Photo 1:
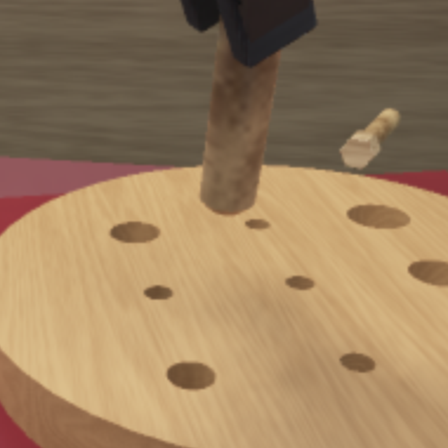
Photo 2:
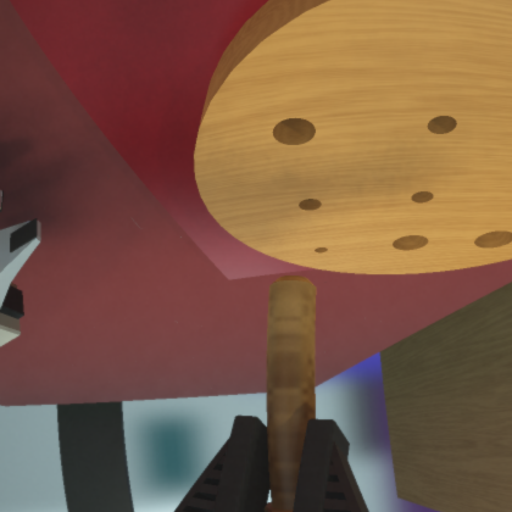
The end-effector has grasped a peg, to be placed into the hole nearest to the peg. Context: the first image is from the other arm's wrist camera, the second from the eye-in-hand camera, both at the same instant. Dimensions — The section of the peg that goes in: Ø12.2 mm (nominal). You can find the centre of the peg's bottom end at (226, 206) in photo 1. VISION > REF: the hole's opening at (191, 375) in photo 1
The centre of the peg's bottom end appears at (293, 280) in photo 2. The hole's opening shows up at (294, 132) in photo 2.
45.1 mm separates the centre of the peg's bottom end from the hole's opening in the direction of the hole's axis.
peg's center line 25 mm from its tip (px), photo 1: (242, 91)
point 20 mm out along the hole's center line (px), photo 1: (196, 306)
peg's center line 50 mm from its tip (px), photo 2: (294, 481)
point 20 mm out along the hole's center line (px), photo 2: (291, 187)
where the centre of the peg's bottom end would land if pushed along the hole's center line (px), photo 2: (294, 142)
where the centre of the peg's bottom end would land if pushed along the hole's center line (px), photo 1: (210, 375)
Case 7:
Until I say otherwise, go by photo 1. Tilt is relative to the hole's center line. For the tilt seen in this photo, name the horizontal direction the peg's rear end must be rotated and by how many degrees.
Left, 2°
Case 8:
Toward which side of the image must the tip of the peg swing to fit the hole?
Right
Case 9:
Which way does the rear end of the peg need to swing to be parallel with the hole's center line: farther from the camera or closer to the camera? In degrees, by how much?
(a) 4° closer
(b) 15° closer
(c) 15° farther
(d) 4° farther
d
